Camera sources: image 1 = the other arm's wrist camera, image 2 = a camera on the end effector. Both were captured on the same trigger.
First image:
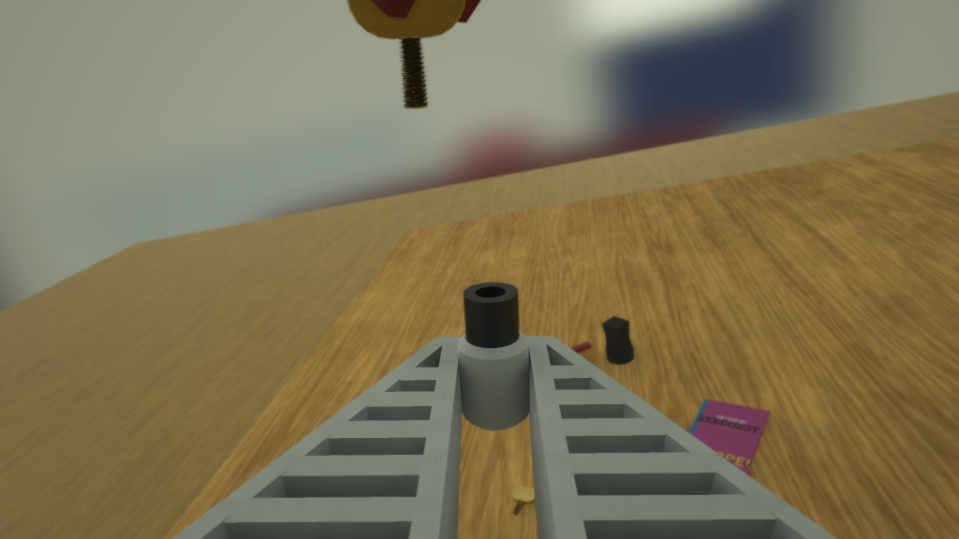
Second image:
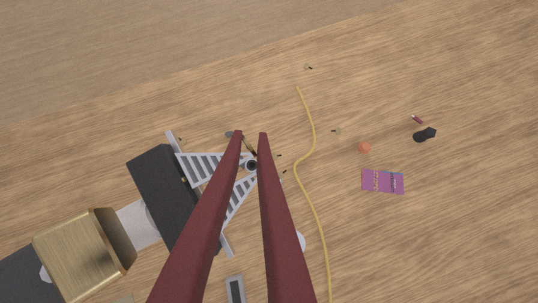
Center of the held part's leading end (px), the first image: (416, 106)
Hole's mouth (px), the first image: (490, 291)
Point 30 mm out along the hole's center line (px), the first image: (481, 105)
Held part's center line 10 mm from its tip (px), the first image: (410, 36)
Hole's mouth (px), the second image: (252, 164)
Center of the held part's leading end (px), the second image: (249, 147)
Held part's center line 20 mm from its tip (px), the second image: (247, 144)
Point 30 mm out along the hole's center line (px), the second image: (253, 162)
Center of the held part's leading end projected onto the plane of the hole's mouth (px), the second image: (249, 152)
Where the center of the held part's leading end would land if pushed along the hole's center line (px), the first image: (431, 288)
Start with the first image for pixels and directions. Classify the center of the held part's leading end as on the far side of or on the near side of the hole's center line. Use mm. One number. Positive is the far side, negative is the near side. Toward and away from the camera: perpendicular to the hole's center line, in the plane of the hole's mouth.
3
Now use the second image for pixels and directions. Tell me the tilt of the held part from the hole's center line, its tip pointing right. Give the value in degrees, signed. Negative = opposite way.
4.0
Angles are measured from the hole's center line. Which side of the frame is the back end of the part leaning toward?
Left
